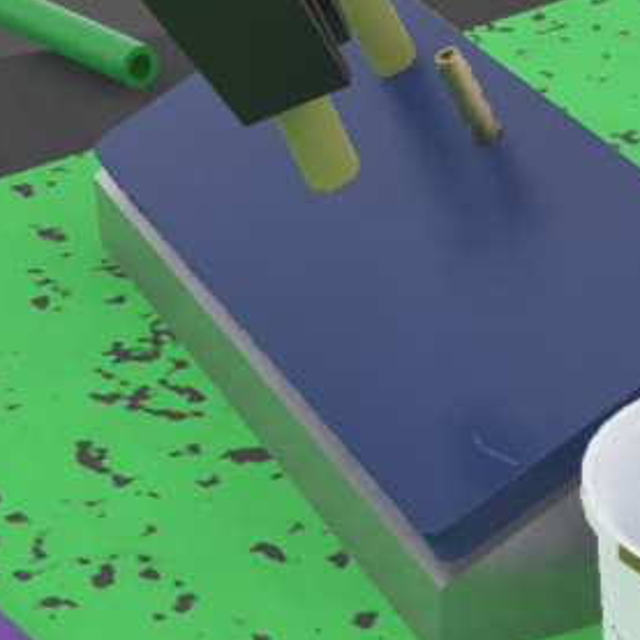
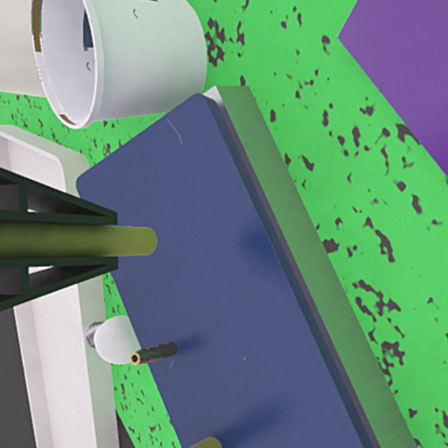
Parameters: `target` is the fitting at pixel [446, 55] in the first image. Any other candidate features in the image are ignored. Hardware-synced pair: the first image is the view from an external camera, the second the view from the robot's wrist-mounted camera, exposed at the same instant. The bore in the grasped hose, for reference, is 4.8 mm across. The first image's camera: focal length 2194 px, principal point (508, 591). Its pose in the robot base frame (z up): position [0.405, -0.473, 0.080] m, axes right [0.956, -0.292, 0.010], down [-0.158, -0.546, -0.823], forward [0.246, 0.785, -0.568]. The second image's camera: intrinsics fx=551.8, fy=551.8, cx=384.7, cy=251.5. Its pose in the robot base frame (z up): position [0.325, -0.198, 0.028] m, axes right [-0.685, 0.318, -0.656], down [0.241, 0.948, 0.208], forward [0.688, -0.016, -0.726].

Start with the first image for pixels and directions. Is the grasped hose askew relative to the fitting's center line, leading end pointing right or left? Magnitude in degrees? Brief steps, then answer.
Leading end at (334, 174)
10 mm back along its center line: (303, 110)
If it were straight, that would be at (298, 112)
The difference has a component of 5.6 px right
At about 8.16 px/mm, that's 5.6 / 8.16 = 0.7 mm
Its tail end leans asin(0.7 / 10) = 4° that way, so its leading end points left
=> left, 4 degrees

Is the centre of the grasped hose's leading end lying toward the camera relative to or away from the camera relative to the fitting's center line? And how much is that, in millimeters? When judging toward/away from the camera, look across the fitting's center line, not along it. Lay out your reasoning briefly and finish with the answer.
The first image: leading end at (334, 174), fitting at (446, 55)
The second image: leading end at (147, 241), fitting at (134, 358)
Let g be the gap along the axis, d the offset away from the first image's camera, and s the offset to the right in the first image
s ≈ -20.3 mm
In the first image it looks -6.4 mm out along the axis: 0.87 g + 0.5 d + 0.02 s = -6.4
In the second image it looks -27.5 mm across the axis (down is positive): 1.0 d + 0.01 s = -27.5
Solving: g = 8.8 mm, d = -27.3 mm
=> toward, 27.3 mm
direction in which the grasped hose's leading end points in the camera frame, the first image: [0.32, 0.65, 0.69]
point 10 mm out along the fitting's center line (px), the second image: (105, 366)
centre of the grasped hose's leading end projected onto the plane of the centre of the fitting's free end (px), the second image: (171, 241)
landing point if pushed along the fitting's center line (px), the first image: (364, 226)
